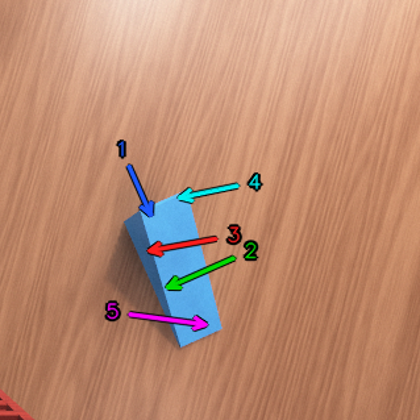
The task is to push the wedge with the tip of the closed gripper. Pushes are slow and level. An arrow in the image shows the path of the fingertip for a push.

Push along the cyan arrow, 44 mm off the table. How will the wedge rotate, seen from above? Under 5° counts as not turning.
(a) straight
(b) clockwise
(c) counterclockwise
c
